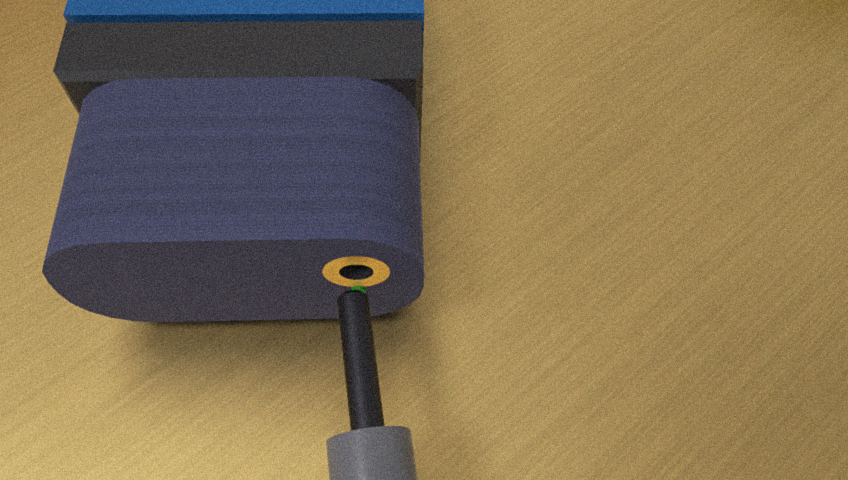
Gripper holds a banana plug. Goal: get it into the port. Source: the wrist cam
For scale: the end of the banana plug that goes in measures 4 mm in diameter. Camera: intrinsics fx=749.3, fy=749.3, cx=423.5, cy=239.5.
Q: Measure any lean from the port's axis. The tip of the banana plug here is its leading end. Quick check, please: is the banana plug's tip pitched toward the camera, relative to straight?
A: Yes

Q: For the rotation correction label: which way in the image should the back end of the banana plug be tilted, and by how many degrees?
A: Left, 6.8°

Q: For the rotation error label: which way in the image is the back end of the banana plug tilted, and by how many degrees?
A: Right, 6.8°
